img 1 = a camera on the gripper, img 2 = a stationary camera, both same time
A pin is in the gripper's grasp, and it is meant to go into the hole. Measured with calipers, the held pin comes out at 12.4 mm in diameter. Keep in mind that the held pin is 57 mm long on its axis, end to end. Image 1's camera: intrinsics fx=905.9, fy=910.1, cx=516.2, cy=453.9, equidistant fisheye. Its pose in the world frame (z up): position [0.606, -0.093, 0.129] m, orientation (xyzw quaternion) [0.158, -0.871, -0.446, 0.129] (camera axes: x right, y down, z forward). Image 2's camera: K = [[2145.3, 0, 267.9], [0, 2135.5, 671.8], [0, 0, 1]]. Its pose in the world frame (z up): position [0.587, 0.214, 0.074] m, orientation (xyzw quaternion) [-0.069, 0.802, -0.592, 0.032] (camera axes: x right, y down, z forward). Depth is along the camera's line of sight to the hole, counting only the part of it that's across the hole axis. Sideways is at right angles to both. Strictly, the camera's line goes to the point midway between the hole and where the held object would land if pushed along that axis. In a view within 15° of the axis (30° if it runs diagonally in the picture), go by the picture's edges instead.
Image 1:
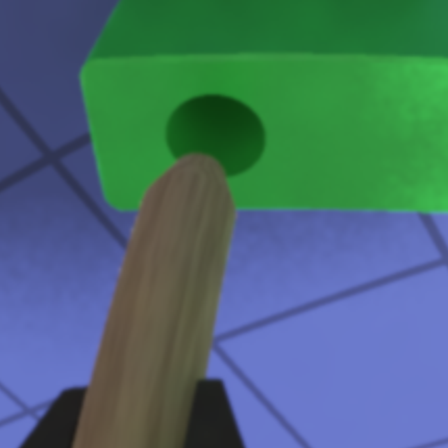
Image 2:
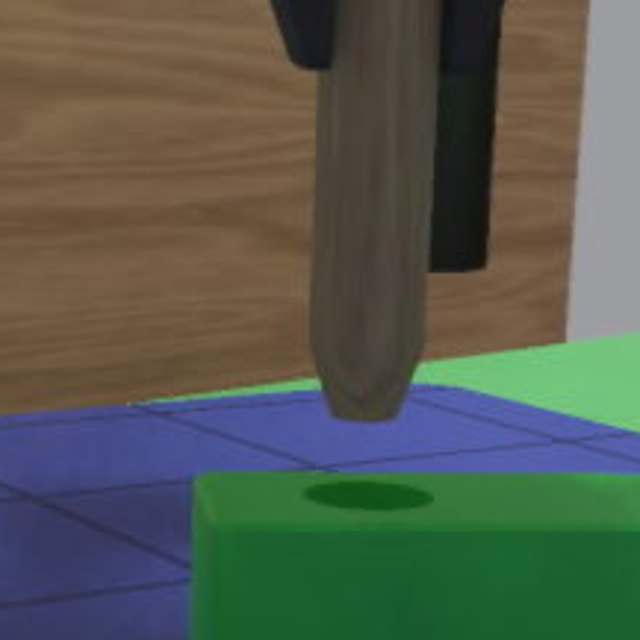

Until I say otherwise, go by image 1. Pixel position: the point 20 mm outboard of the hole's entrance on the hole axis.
[190, 230]

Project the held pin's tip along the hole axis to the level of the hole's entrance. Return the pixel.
[208, 137]

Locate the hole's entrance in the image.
[215, 137]

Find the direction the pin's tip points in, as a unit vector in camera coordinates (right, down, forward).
[-0.08, -0.82, 0.57]

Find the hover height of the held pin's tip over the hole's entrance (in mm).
8.8 mm

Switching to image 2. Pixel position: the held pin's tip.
[363, 416]

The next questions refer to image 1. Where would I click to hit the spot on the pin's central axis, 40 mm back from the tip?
[140, 416]

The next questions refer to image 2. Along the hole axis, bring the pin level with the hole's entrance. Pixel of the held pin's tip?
[360, 495]

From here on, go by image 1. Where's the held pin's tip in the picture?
[198, 175]

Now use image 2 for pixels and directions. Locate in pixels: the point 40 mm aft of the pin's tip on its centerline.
[379, 33]

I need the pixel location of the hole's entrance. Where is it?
[368, 495]

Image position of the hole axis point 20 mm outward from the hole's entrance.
[376, 313]

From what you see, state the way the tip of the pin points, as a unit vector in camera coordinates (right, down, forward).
[-0.03, 0.95, 0.30]
